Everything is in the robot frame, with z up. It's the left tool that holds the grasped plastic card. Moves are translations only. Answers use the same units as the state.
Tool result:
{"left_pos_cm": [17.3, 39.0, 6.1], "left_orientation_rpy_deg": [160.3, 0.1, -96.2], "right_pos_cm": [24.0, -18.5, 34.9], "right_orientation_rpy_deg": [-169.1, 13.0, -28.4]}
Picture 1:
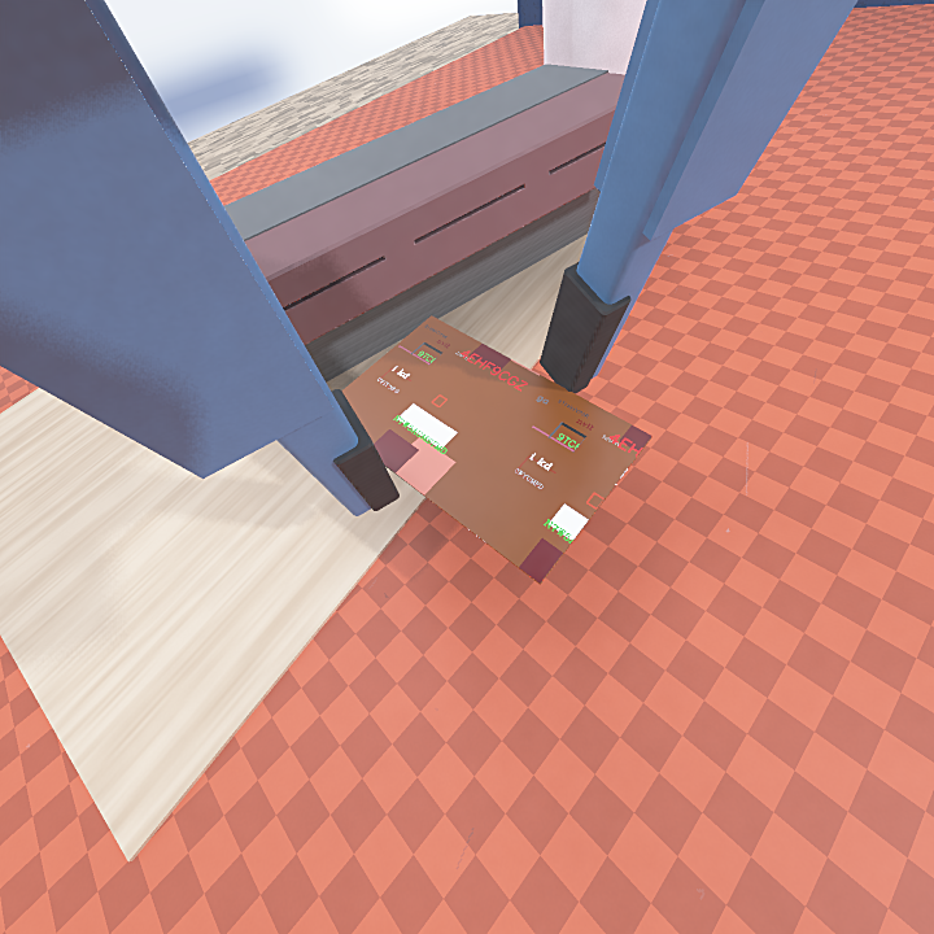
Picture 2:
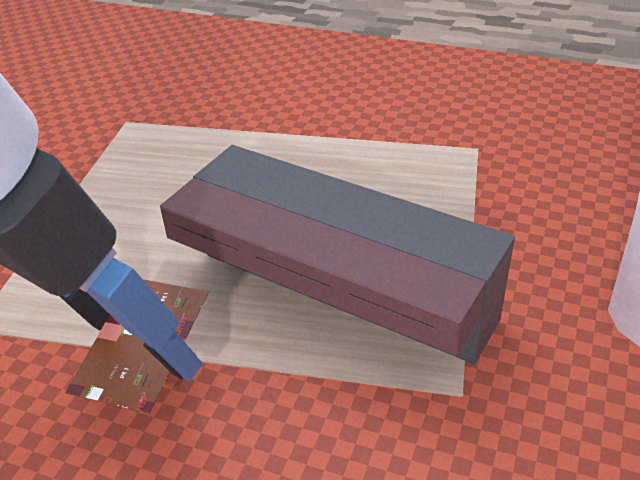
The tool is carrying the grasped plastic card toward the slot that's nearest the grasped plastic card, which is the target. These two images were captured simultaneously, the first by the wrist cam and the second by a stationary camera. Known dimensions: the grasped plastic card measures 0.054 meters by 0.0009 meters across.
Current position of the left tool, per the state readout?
[17.3, 39.0, 6.1]
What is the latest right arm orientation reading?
[-169.1, 13.0, -28.4]
